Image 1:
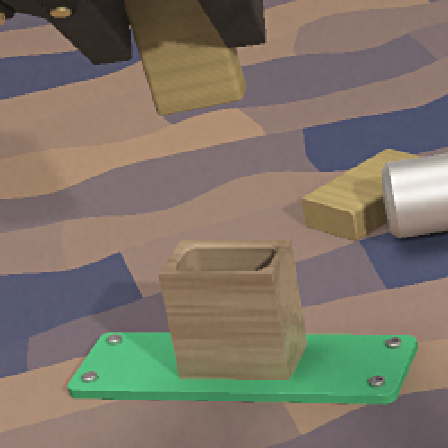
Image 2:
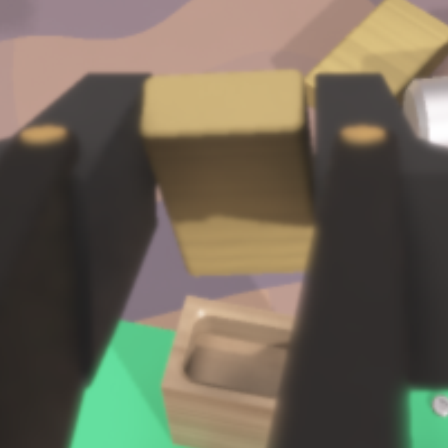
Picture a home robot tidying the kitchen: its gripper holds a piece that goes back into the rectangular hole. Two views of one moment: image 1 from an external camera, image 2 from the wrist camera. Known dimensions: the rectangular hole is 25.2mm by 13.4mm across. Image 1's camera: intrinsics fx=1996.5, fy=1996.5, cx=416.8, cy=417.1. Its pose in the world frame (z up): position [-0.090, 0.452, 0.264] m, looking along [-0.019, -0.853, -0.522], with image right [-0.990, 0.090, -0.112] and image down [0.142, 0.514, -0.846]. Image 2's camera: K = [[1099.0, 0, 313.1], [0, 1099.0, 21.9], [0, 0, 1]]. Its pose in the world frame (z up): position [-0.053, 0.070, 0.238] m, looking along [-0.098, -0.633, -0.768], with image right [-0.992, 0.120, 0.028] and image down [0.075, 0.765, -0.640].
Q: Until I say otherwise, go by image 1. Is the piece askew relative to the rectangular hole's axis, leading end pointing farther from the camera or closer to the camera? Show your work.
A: If it were straight, the piece would be seen about 68° from end-on
It's seen about 71° from end-on
Its back end leans 71 - 68 = 3° farther from the camera, so its leading end points closer to the camera
Answer: Closer
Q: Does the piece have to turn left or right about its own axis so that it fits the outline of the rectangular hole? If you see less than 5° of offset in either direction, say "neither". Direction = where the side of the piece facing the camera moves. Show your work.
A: Across its leading end, its midline runs from [161, 109] to [243, 93]
Matched to the rectangular hole, that would run from [163, 106] to [241, 96]
So it's rolled about 11° right
Answer: Left
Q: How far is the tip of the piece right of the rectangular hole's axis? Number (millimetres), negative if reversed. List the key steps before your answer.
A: Leading end at [202, 101], rectangular hole at [225, 256]
Gap along the axis ≈ 43.5 mm
Pushed straight in, it lands at [230, 256]
Its miss has a component of 5.2 px right
Scale that way ≈ 3.86 px/mm
Offset = 5.2 / 3.86 = 1.3 mm
Answer: 1.3
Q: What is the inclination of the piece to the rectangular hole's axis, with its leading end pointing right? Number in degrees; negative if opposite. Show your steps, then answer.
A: Leading end at [202, 101]
20 mm back along its center line: [180, 25]
If it were straight, that would be at [188, 24]
The difference has a component of 8.1 px left
At about 4.12 px/mm, that's 8.1 / 4.12 = 2.0 mm
Its back end leans asin(2.0 / 20) = 6° that way, so its leading end points right
Answer: 6
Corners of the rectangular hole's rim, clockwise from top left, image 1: [187, 244], [278, 244], [264, 269], [171, 268]
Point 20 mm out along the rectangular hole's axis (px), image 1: [212, 187]
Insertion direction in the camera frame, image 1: [0.11, 0.85, 0.52]
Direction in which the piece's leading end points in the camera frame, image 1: [0.21, 0.84, 0.50]
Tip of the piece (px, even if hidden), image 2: [255, 246]
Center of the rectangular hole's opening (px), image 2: [251, 354]
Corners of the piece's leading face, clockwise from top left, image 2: [193, 223], [320, 218], [320, 270], [189, 275]
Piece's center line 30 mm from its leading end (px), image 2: [231, 141]
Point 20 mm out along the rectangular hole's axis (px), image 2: [249, 308]
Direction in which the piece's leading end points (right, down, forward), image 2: [0.08, 0.65, 0.76]
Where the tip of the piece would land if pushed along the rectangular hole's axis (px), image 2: [258, 355]
